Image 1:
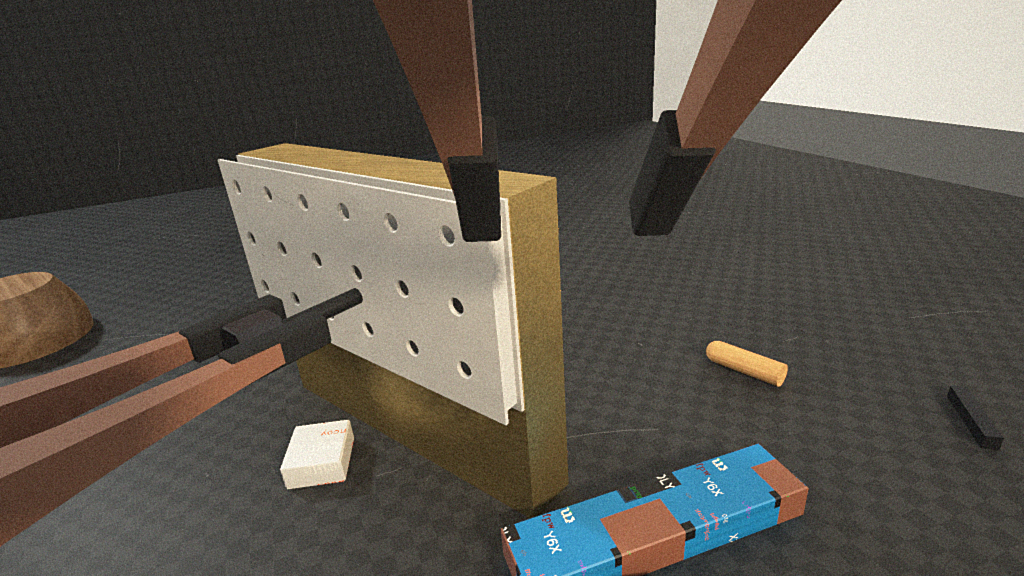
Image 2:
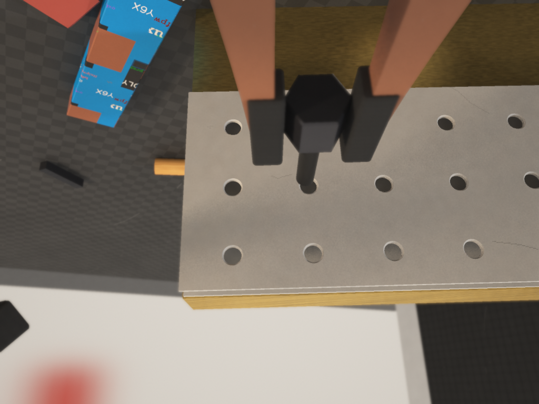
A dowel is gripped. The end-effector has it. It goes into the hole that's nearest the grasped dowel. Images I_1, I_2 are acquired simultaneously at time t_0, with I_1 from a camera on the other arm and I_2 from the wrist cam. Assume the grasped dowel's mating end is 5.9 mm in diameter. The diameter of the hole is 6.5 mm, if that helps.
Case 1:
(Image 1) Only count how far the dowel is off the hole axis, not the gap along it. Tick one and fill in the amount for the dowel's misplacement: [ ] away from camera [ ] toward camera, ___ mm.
Toward camera, 6.8 mm

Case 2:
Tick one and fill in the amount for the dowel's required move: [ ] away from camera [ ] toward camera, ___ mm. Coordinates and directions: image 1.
Away from camera, 6.8 mm

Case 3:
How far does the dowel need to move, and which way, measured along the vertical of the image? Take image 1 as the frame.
4.8 mm toward the bottom

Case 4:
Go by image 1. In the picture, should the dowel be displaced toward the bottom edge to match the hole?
Yes
